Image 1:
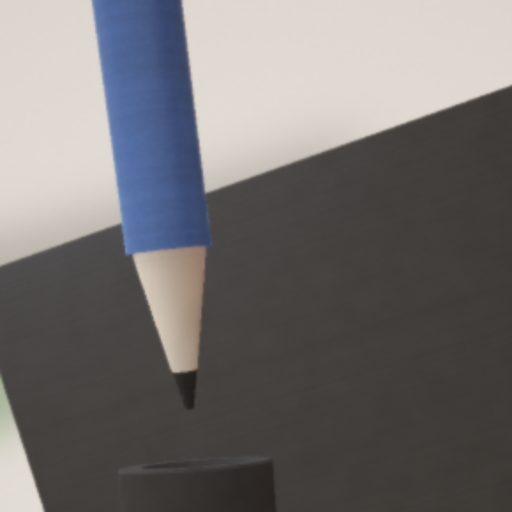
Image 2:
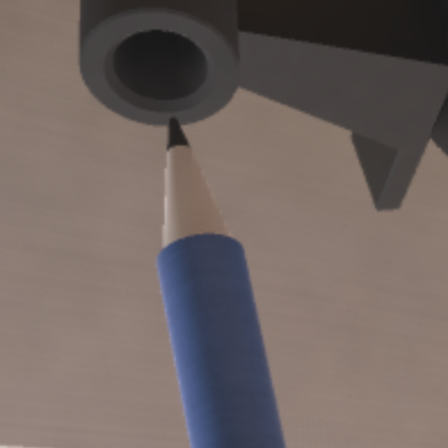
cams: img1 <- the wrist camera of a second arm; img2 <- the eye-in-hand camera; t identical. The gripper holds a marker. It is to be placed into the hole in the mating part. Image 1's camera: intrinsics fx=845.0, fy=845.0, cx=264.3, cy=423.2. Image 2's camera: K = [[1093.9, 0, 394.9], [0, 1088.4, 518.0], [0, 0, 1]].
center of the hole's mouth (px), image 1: (195, 463)
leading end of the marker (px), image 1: (189, 408)
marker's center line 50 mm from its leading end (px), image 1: (143, 47)
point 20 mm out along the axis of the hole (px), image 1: (186, 328)
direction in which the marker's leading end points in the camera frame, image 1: [0.11, 0.98, 0.17]
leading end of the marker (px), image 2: (173, 119)
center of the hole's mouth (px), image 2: (161, 73)
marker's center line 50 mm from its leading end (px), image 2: (237, 439)
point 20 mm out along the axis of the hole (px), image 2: (163, 184)
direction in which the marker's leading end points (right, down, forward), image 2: [-0.22, -0.94, 0.27]
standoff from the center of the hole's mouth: 8.1 mm
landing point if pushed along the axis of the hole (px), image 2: (171, 76)
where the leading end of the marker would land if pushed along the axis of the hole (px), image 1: (193, 464)

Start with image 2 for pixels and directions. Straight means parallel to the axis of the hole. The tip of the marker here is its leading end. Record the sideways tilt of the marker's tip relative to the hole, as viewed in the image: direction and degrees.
Left, 8°

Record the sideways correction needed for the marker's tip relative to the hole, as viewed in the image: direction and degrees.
Right, 8°

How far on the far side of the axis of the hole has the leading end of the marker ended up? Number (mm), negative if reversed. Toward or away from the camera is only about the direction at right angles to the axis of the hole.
0.5

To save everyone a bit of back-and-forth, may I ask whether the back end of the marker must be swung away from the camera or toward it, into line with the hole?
Toward

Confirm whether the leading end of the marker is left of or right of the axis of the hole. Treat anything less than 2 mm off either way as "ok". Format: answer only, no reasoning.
ok

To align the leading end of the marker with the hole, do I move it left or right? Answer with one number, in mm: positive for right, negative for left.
-1.5

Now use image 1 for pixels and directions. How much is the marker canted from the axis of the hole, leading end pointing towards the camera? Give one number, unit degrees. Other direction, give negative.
-9
